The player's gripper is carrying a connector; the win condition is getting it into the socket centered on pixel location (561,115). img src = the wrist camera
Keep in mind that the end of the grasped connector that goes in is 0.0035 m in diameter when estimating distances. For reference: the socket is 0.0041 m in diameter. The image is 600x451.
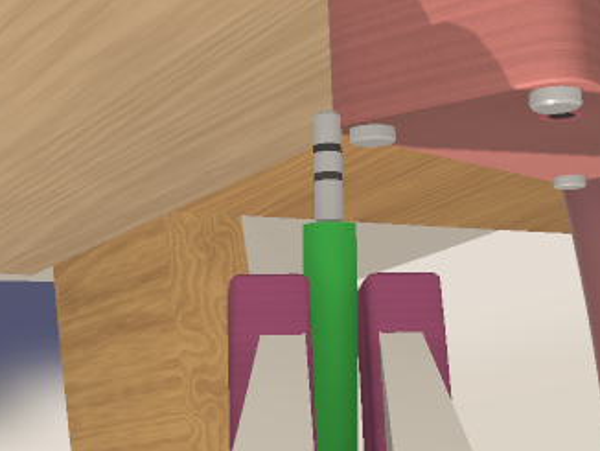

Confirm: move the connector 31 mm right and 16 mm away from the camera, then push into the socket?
Yes. It's already straight, so go ahead.
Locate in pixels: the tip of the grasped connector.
(326, 112)
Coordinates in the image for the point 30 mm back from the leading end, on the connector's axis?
(331, 356)
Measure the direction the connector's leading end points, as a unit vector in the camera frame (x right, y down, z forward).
[0.00, -0.99, 0.15]
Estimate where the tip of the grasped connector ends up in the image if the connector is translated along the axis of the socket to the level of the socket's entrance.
(325, 101)
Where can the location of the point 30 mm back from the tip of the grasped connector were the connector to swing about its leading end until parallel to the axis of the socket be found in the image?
(331, 356)
